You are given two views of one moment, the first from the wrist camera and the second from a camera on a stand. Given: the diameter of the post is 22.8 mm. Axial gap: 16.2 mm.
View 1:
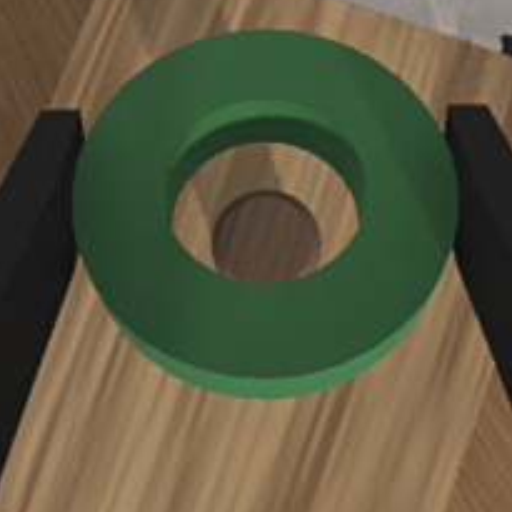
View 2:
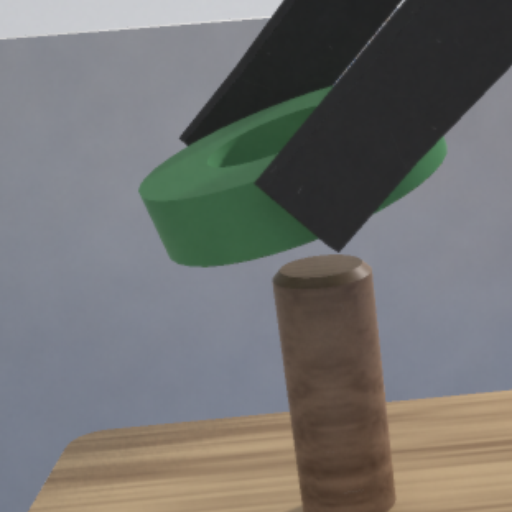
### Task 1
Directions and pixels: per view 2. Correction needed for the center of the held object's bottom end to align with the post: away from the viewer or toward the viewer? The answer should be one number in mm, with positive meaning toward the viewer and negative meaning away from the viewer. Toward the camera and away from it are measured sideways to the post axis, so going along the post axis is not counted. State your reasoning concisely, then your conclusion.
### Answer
Bottom at [307, 196], post at [321, 265]
Gap along the axis ≈ 16.2 mm
Pushed straight on, it lands at [315, 266]
Its miss has a component of 0.5 px toward the viewer
Scale that way ≈ 1.15 px/mm
Offset = 0.5 / 1.15 = 0.4 mm
Answer: -0.4

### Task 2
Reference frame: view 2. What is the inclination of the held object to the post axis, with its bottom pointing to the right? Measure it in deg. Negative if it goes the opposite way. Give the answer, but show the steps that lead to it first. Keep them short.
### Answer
Bottom at [307, 196]
10 mm back along its center line: [290, 155]
If it were straight, that would be at [301, 152]
The difference has a component of 11.8 px to the left
At about 4.59 px/mm, that's 11.8 / 4.59 = 2.6 mm
Its top leans asin(2.6 / 10) = 15° that way, so its bottom points to the right
Answer: +15

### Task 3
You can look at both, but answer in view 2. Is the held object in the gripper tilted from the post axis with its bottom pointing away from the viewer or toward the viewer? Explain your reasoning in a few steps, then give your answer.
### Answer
If it were straight, the held object would be seen about 78° from end-on
It's seen about 75° from end-on
Its top leans 78 - 75 = 3° toward the viewer, so its bottom points away from the viewer
Answer: Away

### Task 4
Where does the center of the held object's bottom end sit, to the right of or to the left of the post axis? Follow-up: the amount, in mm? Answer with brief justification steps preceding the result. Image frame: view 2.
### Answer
Bottom at [307, 196], post at [321, 265]
Gap along the axis ≈ 16.2 mm
Pushed straight on, it lands at [315, 266]
Its miss has a component of 5.7 px to the left
Scale that way ≈ 4.42 px/mm
Offset = 5.7 / 4.42 = 1.3 mm
Answer: Left, 1.3 mm
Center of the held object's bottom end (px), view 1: [265, 223]
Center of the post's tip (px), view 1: [266, 242]
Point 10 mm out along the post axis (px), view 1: [265, 235]
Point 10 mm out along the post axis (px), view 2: [315, 223]
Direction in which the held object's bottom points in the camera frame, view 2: [0.33, 0.86, 0.40]
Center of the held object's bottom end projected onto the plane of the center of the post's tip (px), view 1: [265, 236]

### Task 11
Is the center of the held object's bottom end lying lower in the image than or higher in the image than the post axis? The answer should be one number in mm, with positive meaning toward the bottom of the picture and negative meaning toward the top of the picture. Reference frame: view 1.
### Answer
-1.3
